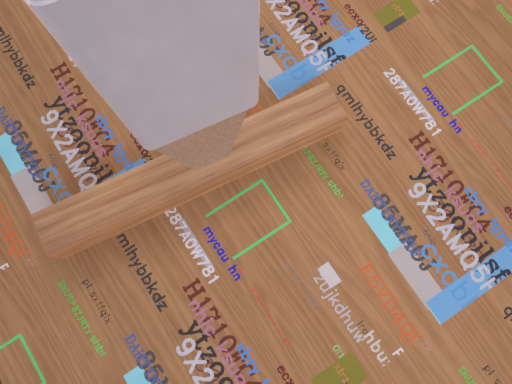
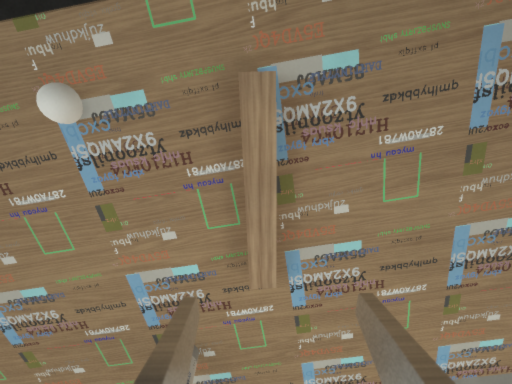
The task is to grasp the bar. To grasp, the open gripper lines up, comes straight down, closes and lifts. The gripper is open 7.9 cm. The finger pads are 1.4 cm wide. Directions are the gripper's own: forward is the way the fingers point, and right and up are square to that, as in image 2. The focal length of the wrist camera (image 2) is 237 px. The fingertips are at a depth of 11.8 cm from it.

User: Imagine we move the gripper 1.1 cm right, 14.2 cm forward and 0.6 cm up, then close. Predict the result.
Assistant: It's held firmly, and lifts cleanly.

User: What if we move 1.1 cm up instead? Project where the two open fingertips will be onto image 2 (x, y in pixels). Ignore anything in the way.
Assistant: (195, 288) and (359, 285)

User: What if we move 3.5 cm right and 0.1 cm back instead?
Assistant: (268, 305) and (427, 302)

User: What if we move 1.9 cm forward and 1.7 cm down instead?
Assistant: (208, 302) and (341, 300)

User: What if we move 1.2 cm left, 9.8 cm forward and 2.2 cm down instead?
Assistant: (211, 239) and (297, 237)
